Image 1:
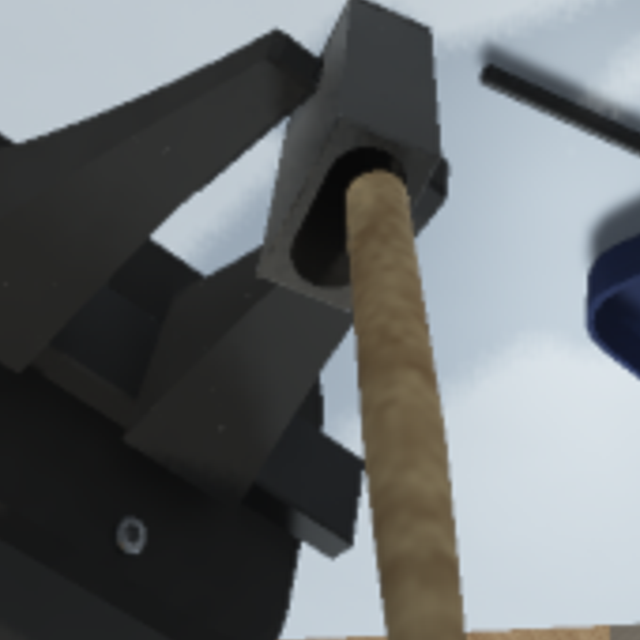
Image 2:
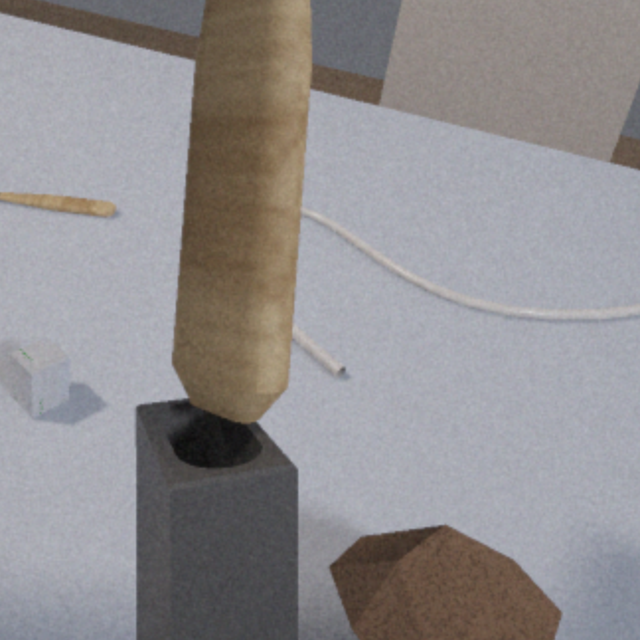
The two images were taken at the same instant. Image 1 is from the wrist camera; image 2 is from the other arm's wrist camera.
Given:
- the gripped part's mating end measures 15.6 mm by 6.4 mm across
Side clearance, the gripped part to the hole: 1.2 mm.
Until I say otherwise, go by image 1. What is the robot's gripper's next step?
Tilt the gripped part's rear end 4.4 degrees left, pivoting on its leading end. Turn it 30.7 degrees clockwise, as seen from its rear end. Move the gripped part 3 mm left and 1 mm farther from the camera. Then push it straight in.
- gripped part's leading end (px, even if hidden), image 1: [378, 216]
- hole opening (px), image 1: [348, 218]
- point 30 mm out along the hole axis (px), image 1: [335, 403]
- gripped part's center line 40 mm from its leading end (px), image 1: [411, 504]
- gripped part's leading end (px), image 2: [224, 409]
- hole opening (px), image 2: [207, 430]
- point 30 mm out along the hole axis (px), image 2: [206, 150]
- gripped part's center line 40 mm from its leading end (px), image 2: [251, 54]
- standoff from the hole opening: 1 mm
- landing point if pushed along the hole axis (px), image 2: [224, 419]
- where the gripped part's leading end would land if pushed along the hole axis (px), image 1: [378, 211]
